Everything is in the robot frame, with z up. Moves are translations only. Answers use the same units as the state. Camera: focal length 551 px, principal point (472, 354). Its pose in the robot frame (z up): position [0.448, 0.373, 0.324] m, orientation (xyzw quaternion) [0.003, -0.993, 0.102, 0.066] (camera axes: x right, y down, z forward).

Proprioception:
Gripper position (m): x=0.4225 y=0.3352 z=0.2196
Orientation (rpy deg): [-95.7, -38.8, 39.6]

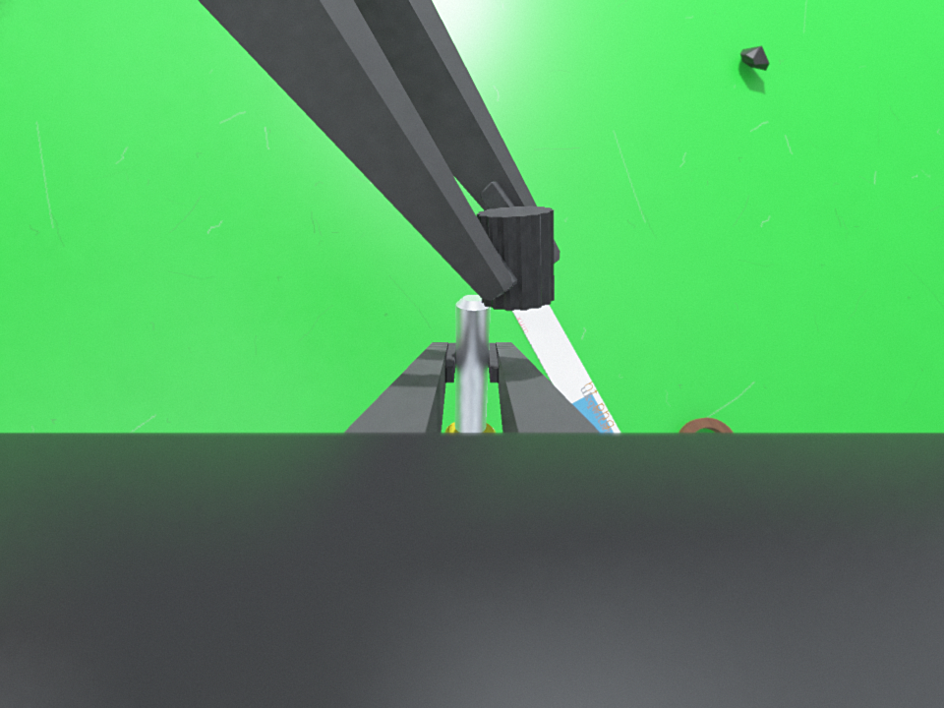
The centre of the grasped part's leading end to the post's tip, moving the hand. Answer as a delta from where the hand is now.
x=0.0059 y=-0.0080 z=-0.0248
